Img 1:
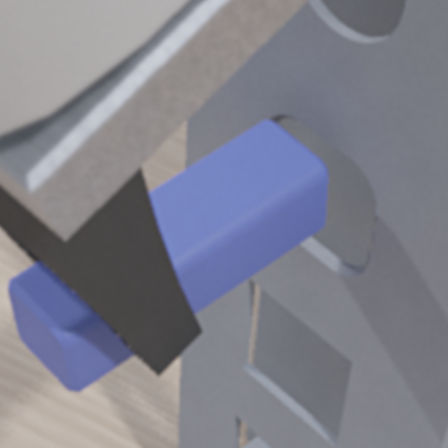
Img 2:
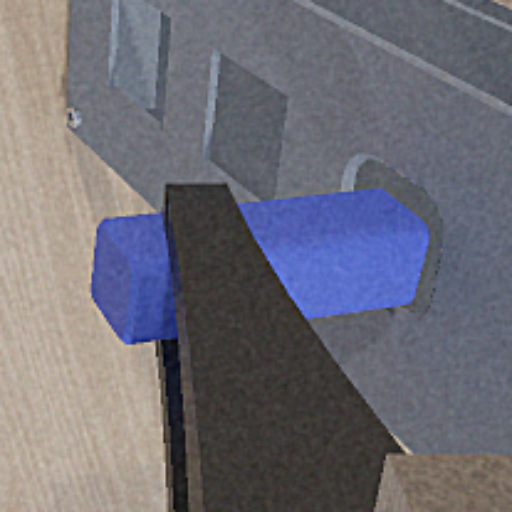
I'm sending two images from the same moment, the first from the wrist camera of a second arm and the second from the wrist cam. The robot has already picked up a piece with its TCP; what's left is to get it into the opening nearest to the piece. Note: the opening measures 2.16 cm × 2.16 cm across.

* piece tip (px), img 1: (298, 172)
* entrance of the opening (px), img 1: (315, 197)
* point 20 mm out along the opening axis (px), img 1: (218, 261)
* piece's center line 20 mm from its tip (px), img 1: (193, 240)
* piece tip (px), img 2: (397, 245)
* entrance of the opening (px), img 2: (385, 236)
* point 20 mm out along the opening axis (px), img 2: (276, 262)
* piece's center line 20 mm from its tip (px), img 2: (279, 259)
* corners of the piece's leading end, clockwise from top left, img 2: (381, 189), (431, 229), (413, 302), (365, 259)
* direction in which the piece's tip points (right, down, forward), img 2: [0.95, -0.09, 0.29]
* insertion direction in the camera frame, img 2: [0.93, -0.18, 0.33]
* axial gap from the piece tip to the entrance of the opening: 2.3 mm
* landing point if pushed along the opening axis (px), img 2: (409, 241)
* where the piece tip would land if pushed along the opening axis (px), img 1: (309, 164)

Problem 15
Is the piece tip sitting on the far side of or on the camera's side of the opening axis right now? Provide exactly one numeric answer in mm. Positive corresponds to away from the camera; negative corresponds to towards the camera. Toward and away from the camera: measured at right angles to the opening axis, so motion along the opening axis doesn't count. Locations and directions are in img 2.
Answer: -5.3

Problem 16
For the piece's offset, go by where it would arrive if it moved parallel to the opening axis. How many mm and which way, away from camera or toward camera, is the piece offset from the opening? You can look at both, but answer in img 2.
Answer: 5.3 mm toward the camera.

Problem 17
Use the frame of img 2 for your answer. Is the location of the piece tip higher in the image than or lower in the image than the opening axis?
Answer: lower

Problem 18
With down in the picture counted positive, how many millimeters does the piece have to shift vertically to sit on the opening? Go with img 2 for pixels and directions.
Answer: -1.6 mm

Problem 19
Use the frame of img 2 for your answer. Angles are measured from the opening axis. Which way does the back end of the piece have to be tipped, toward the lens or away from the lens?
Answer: Toward the lens

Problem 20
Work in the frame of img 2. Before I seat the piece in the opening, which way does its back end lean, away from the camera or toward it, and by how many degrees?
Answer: Away from the camera, by 2 degrees.

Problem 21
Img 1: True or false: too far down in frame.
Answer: False

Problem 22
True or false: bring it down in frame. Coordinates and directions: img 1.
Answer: True
